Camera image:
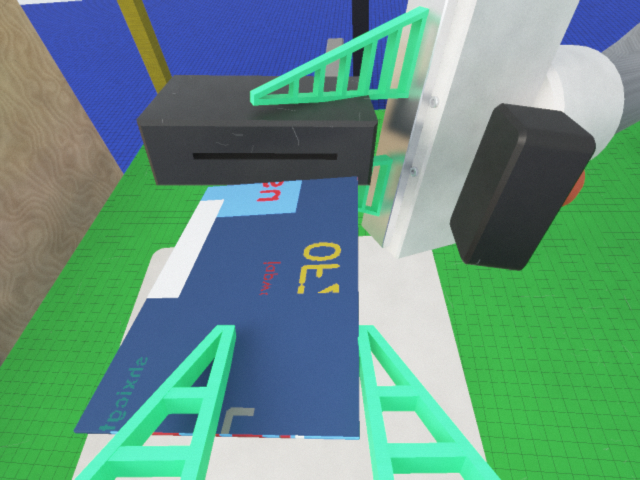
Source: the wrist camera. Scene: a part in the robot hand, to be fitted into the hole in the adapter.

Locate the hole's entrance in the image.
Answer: (265, 156)
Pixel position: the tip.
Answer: (281, 182)
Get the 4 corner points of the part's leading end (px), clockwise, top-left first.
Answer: (212, 186), (353, 176), (353, 178), (212, 188)
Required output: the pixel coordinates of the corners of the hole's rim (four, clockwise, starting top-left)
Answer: (192, 153), (337, 153), (337, 159), (193, 159)
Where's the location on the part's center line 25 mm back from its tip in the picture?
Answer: (268, 226)
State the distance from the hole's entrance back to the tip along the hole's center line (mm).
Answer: 18
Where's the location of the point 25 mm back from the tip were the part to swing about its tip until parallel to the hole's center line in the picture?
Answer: (277, 226)
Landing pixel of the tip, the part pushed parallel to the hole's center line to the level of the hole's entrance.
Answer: (283, 157)
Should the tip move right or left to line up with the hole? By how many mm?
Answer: 7 mm left
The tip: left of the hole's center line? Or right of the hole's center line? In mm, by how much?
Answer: 7 mm right
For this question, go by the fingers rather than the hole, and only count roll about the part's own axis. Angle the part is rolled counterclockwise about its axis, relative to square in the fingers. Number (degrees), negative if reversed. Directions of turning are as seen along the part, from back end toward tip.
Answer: 8
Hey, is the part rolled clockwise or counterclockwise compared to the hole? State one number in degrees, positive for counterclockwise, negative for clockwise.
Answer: 8
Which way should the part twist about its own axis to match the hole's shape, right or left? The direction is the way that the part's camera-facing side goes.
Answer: Right
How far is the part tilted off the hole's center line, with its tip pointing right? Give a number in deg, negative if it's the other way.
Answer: 6
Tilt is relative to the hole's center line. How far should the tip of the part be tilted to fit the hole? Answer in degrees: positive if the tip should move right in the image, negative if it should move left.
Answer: -6°
